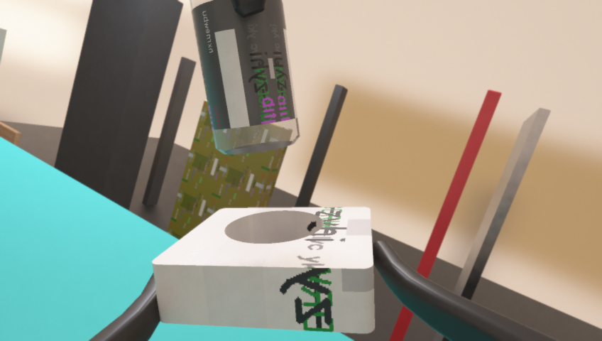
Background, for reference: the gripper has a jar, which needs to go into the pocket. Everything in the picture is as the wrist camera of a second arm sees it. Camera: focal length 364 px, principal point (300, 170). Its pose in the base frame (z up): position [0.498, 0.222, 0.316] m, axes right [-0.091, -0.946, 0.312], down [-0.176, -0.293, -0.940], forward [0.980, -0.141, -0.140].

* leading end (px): (259, 147)
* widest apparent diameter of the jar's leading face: 73 px
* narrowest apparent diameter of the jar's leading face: 9 px
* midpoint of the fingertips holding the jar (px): (249, 25)
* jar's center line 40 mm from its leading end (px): (239, 21)
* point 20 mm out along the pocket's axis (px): (270, 168)
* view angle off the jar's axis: 83 degrees
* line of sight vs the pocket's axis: 71 degrees
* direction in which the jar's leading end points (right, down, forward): [0.13, 0.97, 0.20]
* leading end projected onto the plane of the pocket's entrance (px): (265, 225)
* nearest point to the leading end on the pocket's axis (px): (268, 146)

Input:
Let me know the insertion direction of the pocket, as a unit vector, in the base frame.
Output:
[0.00, -0.37, -0.93]

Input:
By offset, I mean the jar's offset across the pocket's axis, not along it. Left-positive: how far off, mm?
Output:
3.1 mm

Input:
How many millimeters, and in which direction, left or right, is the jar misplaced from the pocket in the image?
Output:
3.1 mm, left

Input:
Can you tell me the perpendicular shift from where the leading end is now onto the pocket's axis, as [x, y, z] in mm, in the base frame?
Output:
[0.2, -2.9, 1.2]

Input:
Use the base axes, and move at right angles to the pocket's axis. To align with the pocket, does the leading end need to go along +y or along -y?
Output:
-y

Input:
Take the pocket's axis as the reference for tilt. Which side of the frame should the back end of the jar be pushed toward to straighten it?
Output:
Right

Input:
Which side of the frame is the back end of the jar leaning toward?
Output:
Left
